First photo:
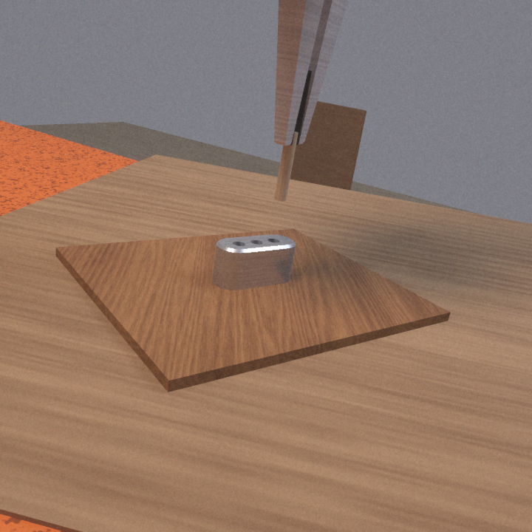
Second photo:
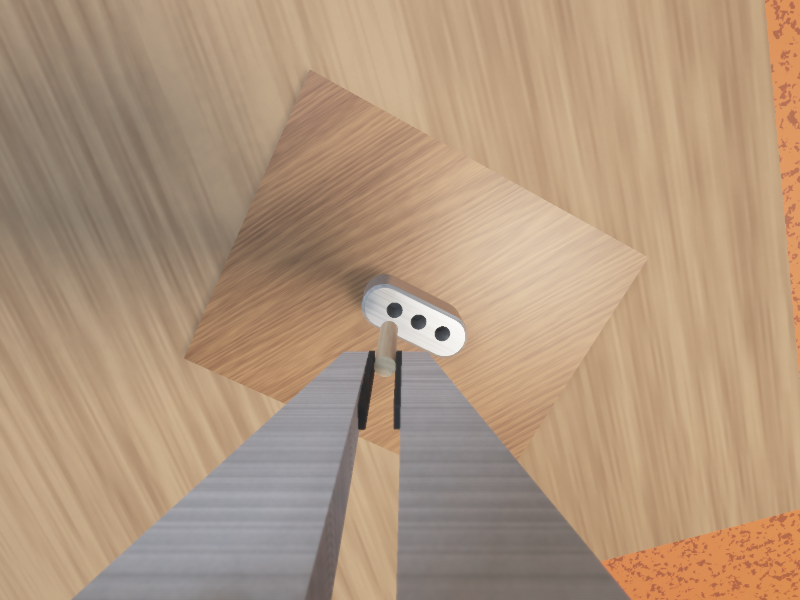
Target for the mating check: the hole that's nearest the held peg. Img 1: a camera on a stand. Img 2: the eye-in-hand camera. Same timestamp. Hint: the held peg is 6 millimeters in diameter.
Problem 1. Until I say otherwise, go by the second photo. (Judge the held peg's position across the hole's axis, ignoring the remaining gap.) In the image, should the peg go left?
No

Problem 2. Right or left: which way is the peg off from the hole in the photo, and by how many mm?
Left, 2.2 mm

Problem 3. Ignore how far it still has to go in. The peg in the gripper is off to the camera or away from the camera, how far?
Away from the camera, 1.0 mm.

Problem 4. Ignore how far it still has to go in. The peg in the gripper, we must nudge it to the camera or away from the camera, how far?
To the camera, 1.0 mm.

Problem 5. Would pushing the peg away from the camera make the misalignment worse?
Yes

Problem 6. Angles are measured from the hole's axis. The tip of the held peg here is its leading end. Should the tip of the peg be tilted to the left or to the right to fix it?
The tip should be tilted to the left.

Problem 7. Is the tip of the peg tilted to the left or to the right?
The tip is tilted to the right.

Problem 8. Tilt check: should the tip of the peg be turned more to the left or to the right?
left
